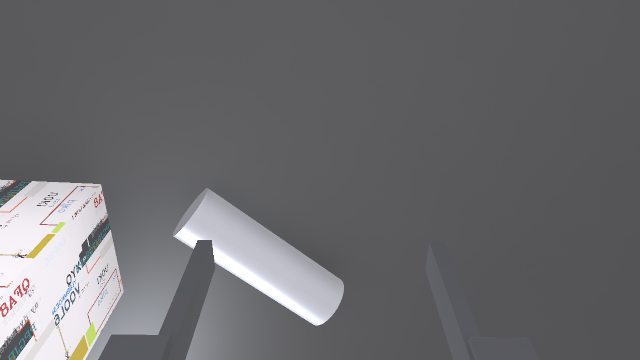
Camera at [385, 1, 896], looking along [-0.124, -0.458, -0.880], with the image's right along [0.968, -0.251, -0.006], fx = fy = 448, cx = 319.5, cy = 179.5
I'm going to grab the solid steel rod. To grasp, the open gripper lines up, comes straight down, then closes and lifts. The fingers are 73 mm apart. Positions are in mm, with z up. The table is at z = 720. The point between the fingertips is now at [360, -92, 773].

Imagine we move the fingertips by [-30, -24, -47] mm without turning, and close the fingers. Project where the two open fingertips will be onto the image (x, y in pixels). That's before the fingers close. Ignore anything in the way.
[192, 243] and [349, 245]

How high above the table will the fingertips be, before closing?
7 mm

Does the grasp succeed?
Yes.
